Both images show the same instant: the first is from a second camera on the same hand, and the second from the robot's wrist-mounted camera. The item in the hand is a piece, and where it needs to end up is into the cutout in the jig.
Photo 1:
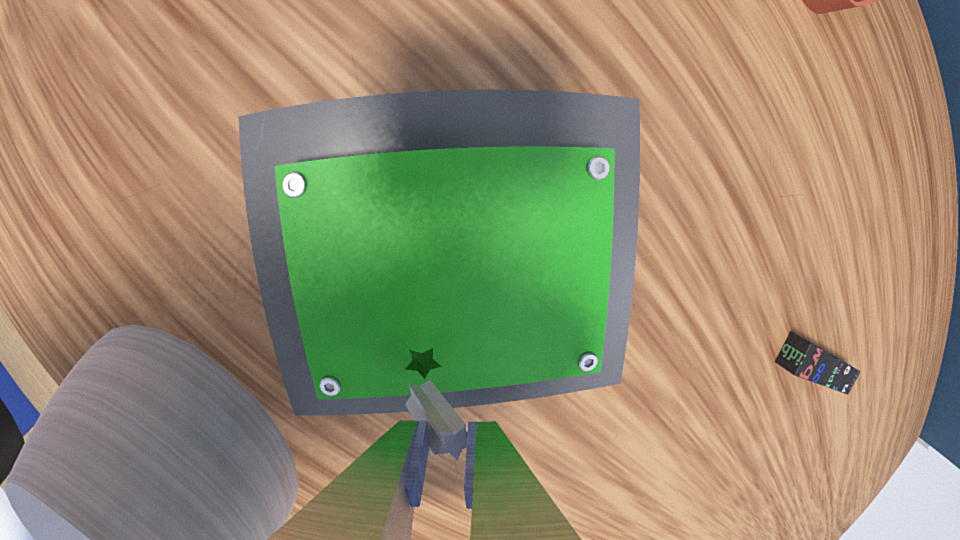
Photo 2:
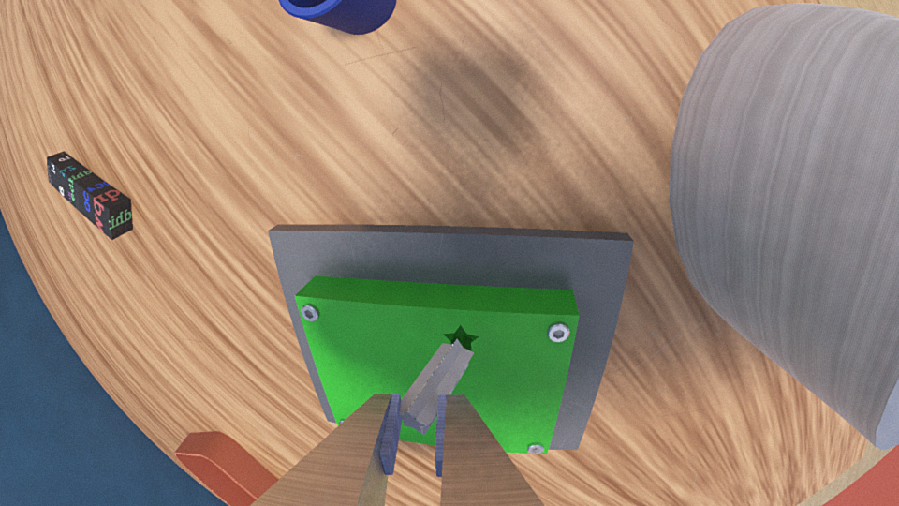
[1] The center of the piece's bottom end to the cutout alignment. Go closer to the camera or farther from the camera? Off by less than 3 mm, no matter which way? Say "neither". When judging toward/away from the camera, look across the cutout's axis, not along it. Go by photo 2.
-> farther

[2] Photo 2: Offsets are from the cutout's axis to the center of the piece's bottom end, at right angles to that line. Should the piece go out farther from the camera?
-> Yes

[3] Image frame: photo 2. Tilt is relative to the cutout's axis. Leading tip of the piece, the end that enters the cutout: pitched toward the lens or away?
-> Toward the lens

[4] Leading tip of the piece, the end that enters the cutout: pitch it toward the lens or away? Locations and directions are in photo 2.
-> Away

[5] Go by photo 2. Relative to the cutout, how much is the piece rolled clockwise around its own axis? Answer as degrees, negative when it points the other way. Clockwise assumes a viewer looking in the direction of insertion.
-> 0

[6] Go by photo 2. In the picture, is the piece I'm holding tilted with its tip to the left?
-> No

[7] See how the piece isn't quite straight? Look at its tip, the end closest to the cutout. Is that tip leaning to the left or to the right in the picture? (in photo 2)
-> Right

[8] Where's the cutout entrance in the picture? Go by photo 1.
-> [422, 362]

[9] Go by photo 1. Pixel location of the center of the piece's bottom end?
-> [420, 394]

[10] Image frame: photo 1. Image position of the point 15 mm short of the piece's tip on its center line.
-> [439, 421]

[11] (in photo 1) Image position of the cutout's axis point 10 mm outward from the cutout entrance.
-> [422, 381]

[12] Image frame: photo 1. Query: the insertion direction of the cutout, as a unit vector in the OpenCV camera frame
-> [-0.14, -0.29, 0.95]

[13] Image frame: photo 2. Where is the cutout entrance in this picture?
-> [460, 340]

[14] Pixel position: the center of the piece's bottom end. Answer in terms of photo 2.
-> [458, 351]

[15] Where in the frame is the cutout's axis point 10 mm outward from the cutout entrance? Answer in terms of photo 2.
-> [455, 361]

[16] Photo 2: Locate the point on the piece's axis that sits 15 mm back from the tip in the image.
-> [432, 390]

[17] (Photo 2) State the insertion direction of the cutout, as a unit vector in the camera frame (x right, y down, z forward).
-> [0.17, -0.42, 0.89]

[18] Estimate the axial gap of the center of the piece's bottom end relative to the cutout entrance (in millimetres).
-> 10.1

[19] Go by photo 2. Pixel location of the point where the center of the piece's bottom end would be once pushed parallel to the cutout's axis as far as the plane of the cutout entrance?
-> [463, 329]

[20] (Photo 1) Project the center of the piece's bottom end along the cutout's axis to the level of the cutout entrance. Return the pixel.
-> [420, 374]

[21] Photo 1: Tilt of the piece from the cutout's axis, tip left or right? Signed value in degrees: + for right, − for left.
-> -16

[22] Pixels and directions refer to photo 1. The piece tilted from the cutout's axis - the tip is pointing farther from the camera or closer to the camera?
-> farther
